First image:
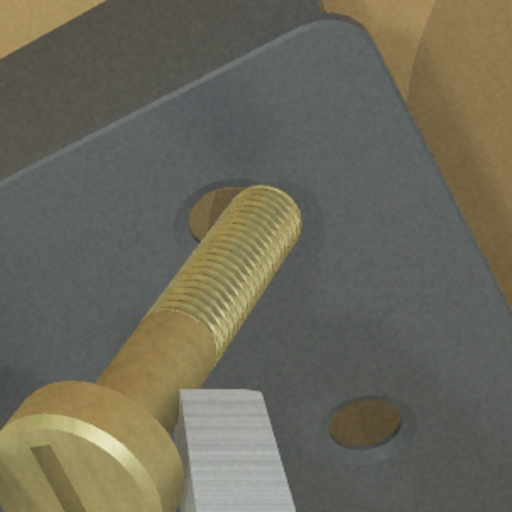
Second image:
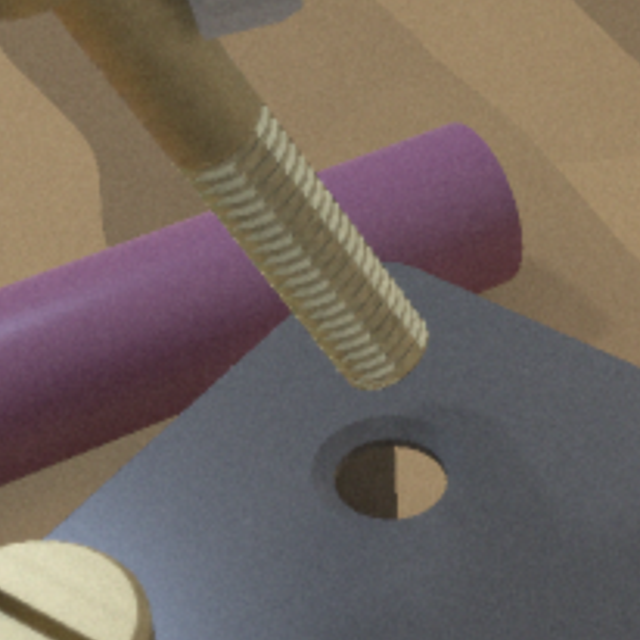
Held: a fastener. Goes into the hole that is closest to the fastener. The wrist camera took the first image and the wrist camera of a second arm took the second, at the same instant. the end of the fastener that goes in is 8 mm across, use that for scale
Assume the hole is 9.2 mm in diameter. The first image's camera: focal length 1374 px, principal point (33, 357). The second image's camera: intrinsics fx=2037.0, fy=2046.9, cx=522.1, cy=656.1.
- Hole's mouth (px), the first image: (230, 225)
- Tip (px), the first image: (266, 217)
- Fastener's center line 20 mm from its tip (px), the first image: (199, 313)
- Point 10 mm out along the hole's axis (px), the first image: (240, 283)
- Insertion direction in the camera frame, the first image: [0.00, -0.68, 0.73]
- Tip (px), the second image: (387, 353)
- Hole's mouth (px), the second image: (390, 470)
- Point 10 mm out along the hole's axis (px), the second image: (386, 377)
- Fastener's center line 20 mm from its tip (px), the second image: (257, 183)
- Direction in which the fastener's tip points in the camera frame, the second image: [0.42, 0.51, 0.75]
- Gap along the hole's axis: 6.5 mm
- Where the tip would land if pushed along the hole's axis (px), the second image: (389, 413)
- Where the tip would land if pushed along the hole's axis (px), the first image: (259, 180)

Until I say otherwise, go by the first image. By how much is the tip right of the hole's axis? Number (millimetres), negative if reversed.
3.9

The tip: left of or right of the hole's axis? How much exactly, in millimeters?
3.9 mm right

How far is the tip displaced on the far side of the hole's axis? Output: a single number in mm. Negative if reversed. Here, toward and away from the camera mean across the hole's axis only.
-5.3

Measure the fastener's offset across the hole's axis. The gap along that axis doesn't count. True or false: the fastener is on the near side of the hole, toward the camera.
True

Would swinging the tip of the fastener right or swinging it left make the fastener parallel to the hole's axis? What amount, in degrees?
24° left

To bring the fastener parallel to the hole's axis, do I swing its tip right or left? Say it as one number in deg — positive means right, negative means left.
-24

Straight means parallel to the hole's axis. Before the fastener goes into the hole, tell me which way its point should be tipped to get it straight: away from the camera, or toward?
Toward

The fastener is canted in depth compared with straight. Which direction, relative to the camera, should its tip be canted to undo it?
Toward the camera
